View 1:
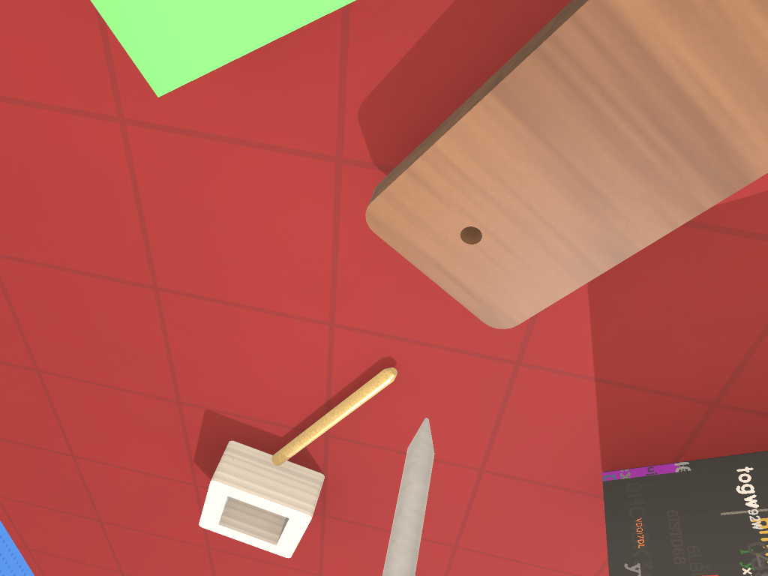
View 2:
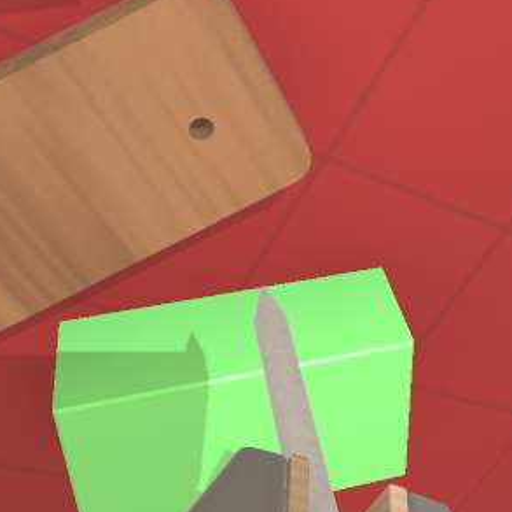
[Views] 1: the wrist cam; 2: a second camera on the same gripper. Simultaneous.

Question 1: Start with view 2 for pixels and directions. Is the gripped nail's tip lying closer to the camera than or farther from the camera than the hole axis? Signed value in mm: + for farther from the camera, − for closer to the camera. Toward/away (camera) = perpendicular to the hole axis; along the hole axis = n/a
-1.9
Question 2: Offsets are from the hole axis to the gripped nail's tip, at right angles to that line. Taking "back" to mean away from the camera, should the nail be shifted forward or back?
back
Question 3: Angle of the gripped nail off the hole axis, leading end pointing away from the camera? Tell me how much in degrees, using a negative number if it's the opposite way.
1
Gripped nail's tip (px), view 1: (426, 419)
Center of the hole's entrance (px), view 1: (471, 235)
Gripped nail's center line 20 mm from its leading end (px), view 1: (402, 551)
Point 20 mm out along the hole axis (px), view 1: (459, 305)
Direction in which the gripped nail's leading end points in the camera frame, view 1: [0.19, -0.64, 0.74]
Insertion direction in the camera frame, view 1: [0.20, -0.63, 0.75]
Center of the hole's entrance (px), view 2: (201, 128)
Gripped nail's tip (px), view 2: (262, 288)
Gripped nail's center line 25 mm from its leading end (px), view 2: (306, 473)
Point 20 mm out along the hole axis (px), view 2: (214, 201)
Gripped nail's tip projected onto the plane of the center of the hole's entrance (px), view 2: (222, 114)
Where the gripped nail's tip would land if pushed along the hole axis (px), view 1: (458, 249)
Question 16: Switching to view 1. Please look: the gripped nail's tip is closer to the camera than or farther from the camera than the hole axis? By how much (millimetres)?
Farther, 3.7 mm
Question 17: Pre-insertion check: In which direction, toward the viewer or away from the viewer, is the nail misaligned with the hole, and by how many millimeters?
Away from the viewer, 3.7 mm
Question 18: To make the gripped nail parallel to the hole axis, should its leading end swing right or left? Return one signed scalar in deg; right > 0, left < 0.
0
